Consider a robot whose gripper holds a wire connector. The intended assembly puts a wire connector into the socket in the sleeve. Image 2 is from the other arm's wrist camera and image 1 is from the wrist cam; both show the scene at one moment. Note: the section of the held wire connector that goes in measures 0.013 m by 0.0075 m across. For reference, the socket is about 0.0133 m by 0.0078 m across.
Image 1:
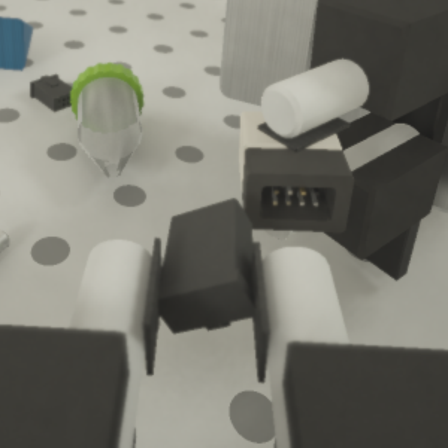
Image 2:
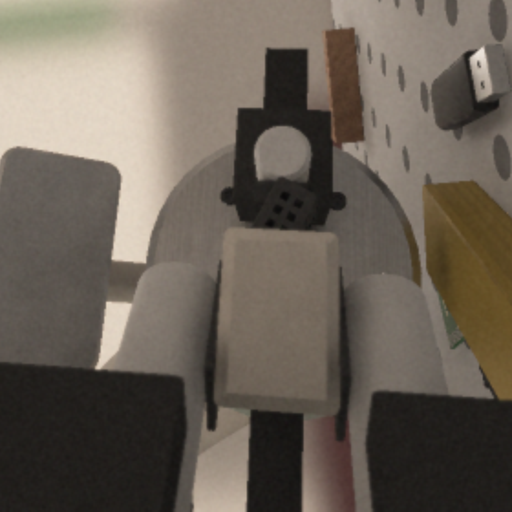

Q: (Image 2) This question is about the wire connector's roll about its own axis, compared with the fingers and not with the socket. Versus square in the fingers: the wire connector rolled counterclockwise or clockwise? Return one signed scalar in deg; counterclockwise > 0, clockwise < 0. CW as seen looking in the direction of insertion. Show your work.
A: Across its leading end, its midline runs from (260, 208) to (301, 231)
Square in the fingers, that would run from (257, 218) to (303, 221)
So it's rolled about 27° counterclockwise
Answer: 27
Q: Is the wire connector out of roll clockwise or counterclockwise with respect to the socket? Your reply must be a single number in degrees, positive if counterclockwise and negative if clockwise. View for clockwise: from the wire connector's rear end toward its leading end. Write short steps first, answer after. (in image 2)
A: Across its leading end, its midline runs from (260, 208) to (301, 231)
Matched to the socket, that would run from (257, 218) to (303, 221)
So it's rolled about 27° counterclockwise
Answer: 27
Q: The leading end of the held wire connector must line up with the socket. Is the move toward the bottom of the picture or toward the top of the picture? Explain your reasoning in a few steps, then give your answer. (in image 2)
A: Leading end at (280, 220), socket at (278, 322)
Gap along the axis ≈ 5.6 mm
Pushed straight in, it lands at (281, 213)
Its miss has a component of 109.5 px toward the top of the picture
Scale that way ≈ 6.93 px/mm
Offset = 109.5 / 6.93 = 15.8 mm
Answer: Down
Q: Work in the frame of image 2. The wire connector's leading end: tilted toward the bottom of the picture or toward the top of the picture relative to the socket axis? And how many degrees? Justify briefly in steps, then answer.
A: Leading end at (280, 220)
10 mm back along its center line: (282, 227)
If it were straight, that would be at (280, 230)
The difference has a component of 3.4 px toward the top of the picture
At about 5.7 px/mm, that's 3.4 / 5.7 = 0.6 mm
Its rear end leans asin(0.6 / 10) = 3° that way, so its leading end points toward the bottom of the picture
Answer: Down, 3 deg
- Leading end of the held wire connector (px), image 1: (211, 221)
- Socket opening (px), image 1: (297, 203)
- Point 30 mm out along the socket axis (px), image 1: (330, 351)
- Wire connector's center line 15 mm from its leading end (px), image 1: (205, 290)
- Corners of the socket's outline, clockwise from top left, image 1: (262, 185), (336, 188), (331, 221), (259, 218)
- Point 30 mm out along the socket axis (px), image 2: (278, 328)
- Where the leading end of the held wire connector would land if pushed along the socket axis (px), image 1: (211, 200)
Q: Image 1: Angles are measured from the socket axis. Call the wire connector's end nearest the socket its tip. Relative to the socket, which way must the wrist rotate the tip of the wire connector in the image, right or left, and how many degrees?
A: Left, 4 degrees
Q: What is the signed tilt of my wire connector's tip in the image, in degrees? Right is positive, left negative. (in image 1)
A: 4°
